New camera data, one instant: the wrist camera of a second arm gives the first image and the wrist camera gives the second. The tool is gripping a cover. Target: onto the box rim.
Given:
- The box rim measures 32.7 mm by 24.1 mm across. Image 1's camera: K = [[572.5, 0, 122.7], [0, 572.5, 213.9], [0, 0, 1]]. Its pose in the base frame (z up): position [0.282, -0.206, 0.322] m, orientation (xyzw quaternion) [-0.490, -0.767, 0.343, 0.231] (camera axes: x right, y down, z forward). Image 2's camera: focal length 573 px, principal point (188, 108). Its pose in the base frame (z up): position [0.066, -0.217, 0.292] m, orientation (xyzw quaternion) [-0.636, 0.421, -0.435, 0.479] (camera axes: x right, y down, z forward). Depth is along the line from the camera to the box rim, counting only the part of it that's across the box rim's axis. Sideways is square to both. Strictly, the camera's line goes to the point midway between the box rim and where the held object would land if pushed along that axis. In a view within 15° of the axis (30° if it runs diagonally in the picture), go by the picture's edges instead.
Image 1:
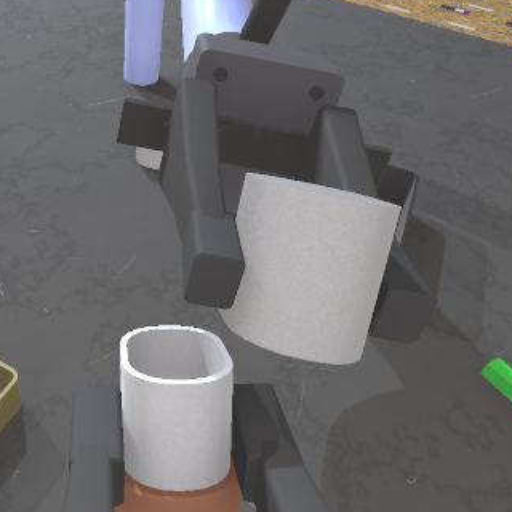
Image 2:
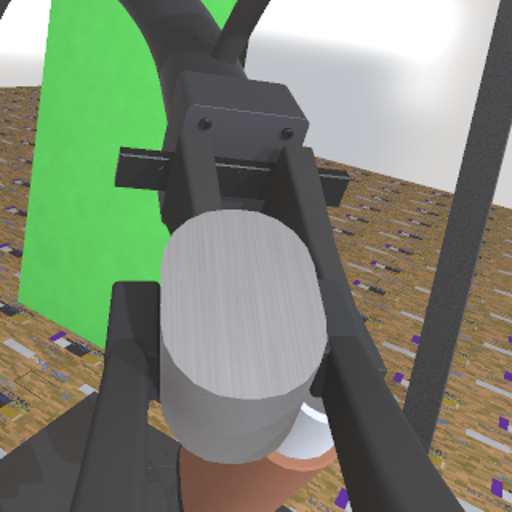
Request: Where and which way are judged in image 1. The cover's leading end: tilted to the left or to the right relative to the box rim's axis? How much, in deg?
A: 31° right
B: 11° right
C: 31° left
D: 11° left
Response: D

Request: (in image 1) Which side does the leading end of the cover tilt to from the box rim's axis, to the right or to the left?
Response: Left

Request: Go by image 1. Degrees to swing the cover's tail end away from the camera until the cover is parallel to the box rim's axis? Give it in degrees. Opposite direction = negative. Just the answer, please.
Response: -3

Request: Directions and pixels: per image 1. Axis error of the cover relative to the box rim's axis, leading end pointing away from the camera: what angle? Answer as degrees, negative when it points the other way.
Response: -3

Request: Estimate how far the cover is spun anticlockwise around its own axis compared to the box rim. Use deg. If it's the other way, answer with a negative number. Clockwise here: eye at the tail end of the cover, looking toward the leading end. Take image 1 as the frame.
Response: -2

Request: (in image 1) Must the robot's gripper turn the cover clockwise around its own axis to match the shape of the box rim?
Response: No

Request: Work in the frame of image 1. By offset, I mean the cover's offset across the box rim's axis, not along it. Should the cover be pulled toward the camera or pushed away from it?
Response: pulled
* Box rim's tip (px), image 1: (174, 351)
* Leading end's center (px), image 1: (284, 327)
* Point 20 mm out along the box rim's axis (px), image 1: (174, 265)
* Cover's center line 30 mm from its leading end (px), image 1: (314, 204)
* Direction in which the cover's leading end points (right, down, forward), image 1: [-0.19, 0.97, 0.16]
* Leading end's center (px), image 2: (226, 368)
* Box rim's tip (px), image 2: (322, 354)
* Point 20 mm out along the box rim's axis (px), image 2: (355, 315)
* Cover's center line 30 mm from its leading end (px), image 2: (238, 301)
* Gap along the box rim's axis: 3.1 mm
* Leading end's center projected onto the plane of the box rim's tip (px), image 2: (222, 374)
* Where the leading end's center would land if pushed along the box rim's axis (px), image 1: (283, 340)
